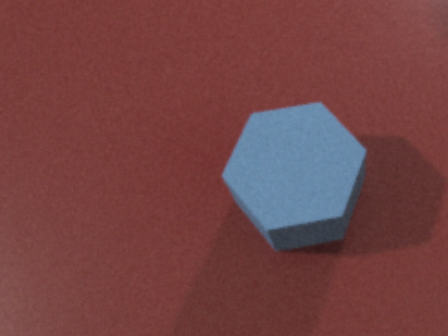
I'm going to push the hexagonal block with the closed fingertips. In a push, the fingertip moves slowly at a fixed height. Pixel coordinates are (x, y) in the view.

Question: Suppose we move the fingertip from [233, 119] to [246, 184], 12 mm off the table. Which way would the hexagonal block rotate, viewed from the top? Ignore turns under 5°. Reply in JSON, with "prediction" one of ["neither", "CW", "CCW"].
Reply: {"prediction": "CCW"}
